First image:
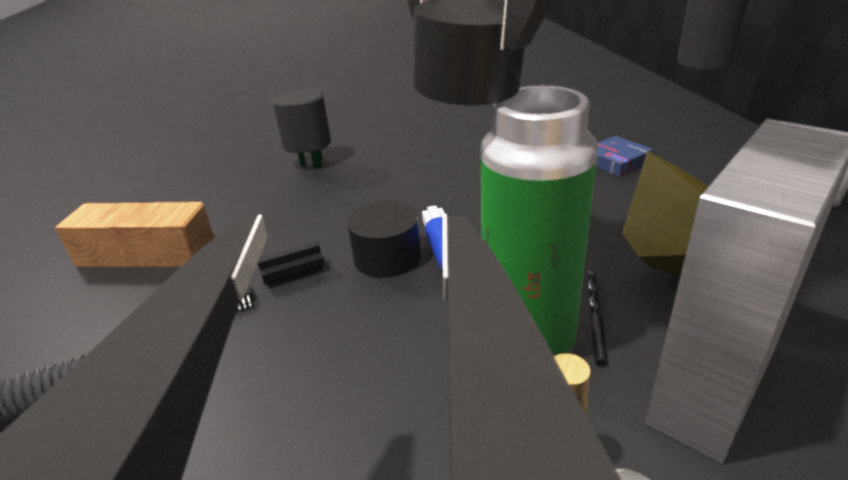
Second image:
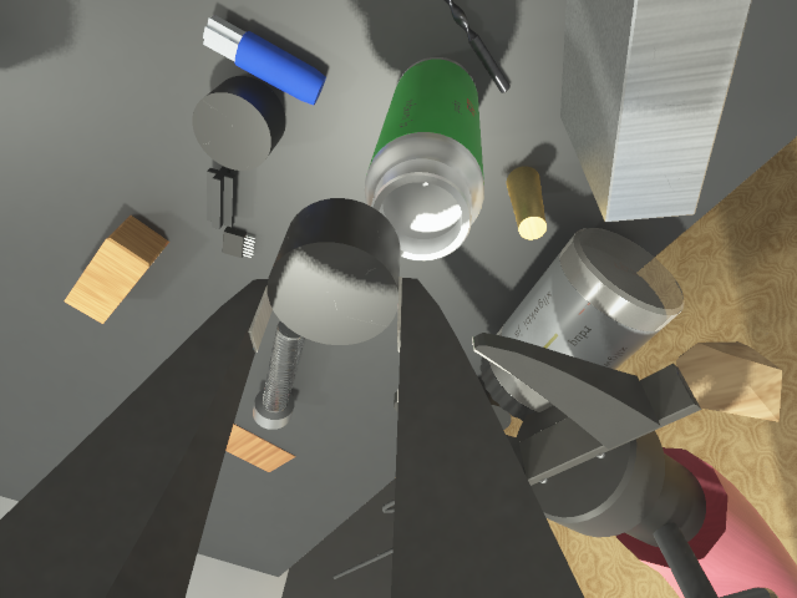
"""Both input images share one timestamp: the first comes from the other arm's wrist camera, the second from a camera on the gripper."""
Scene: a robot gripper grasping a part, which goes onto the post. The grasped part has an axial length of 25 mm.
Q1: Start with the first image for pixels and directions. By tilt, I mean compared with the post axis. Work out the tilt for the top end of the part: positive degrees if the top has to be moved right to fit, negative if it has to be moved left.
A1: -5°

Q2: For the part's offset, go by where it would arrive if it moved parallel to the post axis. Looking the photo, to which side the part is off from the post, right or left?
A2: Left

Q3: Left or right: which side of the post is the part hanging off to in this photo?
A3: left

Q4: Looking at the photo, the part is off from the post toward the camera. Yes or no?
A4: No

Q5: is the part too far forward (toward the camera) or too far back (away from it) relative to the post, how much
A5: too far back, 8.8 mm

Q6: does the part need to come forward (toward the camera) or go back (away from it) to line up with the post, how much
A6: forward, 8.8 mm

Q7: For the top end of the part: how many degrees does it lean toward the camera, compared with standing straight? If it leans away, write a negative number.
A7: +2°
